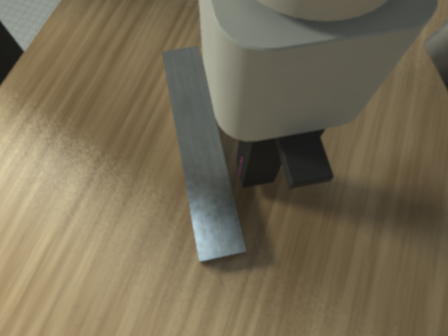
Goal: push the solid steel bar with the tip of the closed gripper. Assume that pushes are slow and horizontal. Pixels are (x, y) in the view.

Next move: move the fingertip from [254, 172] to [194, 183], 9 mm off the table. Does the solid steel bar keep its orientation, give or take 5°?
No.
